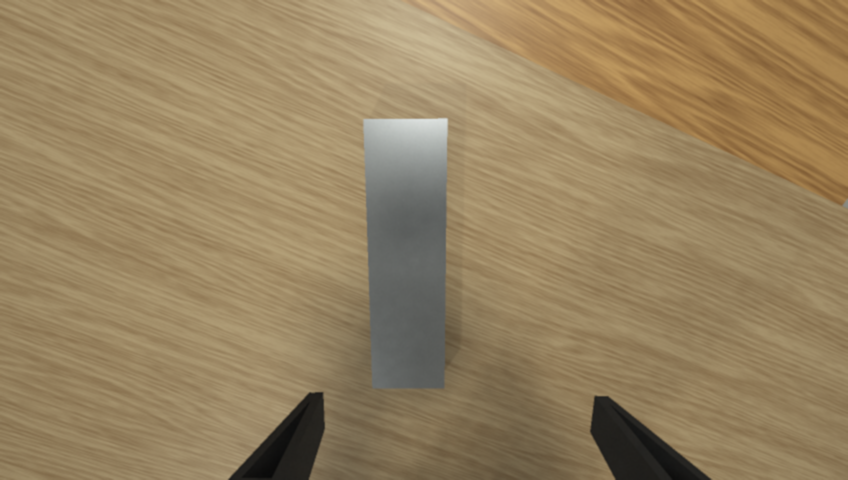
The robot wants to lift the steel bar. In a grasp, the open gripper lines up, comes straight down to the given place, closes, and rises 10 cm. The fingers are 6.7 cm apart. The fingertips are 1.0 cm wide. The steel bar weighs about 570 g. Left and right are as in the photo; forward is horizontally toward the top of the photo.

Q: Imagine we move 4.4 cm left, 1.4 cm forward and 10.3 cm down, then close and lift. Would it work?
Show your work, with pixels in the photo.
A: Open fingertips: [284, 252] and [420, 254]
Their height above the table: 0.8 cm
Way in: a finger hits the steel bar at [419, 268].
Answer: No
